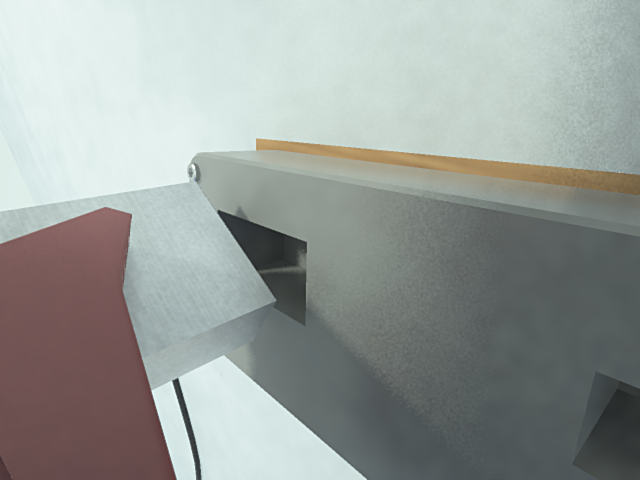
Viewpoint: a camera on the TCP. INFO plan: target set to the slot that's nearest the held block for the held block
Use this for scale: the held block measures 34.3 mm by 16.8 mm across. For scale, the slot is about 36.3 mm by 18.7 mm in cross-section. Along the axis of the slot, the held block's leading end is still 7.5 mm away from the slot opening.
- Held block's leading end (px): (225, 260)
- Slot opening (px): (256, 261)
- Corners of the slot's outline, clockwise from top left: (217, 209), (306, 241), (305, 326), (220, 275)
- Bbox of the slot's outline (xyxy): [217, 209, 306, 326]
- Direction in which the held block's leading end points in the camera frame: [0.71, -0.24, 0.66]
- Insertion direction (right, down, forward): [0.74, -0.17, 0.65]
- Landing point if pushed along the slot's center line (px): (253, 253)
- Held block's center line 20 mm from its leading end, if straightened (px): (131, 281)

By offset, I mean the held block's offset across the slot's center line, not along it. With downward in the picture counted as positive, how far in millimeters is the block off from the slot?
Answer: -2.1 mm

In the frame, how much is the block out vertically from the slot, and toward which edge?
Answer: 2.1 mm, toward the top edge

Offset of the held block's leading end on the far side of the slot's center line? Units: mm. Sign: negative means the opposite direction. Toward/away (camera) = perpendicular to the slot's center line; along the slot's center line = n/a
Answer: 0.5

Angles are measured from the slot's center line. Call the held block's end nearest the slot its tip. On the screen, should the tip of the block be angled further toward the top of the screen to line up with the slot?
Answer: No

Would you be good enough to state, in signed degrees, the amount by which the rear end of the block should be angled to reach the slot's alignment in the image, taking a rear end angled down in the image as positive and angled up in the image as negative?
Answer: -4°

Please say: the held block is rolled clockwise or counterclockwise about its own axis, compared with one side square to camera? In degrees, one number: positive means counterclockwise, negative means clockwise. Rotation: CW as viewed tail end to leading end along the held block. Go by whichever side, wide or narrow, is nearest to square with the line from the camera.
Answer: 31

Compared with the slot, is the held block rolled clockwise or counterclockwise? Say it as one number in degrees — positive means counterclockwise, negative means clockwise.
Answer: -36

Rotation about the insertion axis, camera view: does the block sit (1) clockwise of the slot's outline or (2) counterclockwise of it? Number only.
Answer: 1
